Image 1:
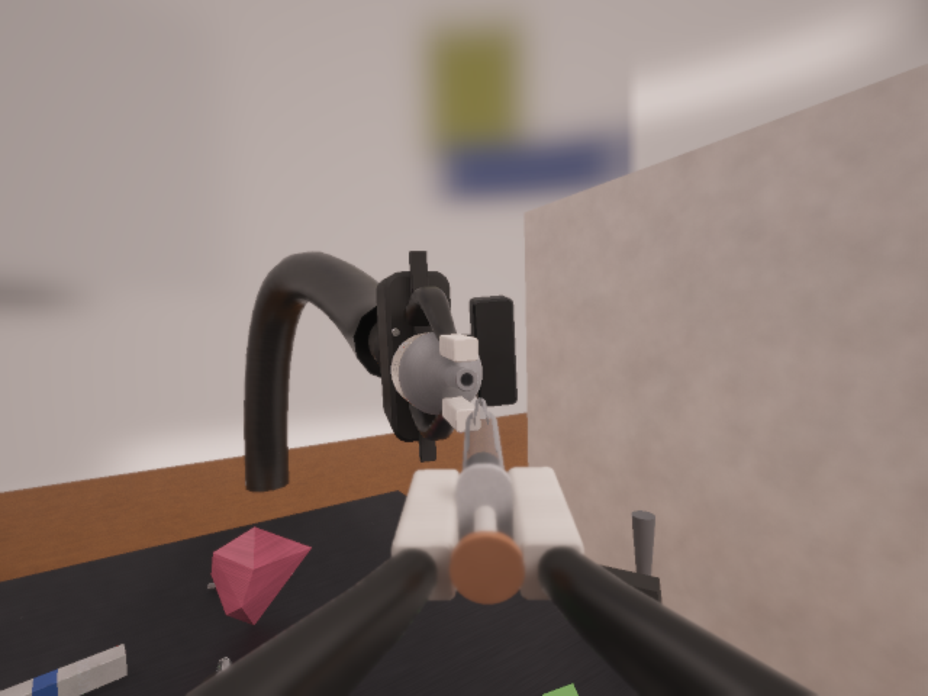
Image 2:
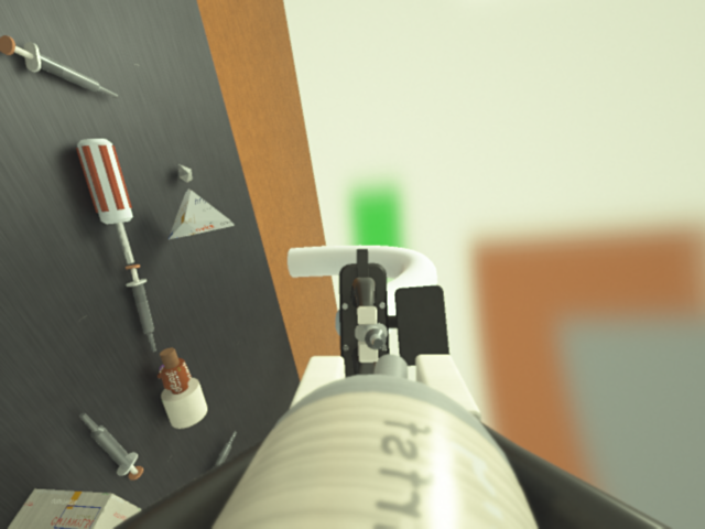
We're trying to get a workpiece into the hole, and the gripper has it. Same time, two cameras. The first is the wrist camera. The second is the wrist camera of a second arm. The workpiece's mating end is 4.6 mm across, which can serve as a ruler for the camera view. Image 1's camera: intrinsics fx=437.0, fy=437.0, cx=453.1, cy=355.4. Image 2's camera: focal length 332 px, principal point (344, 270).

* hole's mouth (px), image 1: (467, 379)
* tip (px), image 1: (480, 403)
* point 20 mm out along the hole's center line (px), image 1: (483, 383)
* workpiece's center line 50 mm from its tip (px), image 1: (483, 468)
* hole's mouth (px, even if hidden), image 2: (391, 368)
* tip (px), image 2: (378, 343)
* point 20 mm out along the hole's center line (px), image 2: (393, 341)
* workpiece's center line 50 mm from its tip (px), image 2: (372, 334)
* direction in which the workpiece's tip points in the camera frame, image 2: [-0.04, -0.13, -0.99]
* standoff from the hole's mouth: 0.0257 m
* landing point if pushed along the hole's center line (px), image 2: (371, 378)
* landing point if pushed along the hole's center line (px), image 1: (460, 395)
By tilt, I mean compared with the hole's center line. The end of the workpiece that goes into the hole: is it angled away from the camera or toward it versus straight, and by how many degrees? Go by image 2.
Toward the camera, 19°
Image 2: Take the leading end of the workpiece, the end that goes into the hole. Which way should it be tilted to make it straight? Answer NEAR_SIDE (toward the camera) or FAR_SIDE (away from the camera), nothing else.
FAR_SIDE
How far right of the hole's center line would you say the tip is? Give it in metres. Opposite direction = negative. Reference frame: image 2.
-0.0053
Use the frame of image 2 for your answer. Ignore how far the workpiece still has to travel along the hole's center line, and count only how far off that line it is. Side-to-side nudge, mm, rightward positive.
5.3 mm
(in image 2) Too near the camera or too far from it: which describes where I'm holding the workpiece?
Too far from it.
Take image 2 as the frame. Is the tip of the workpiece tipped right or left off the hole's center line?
right
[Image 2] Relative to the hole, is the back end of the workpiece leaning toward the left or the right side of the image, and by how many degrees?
Toward the left side, 5 degrees
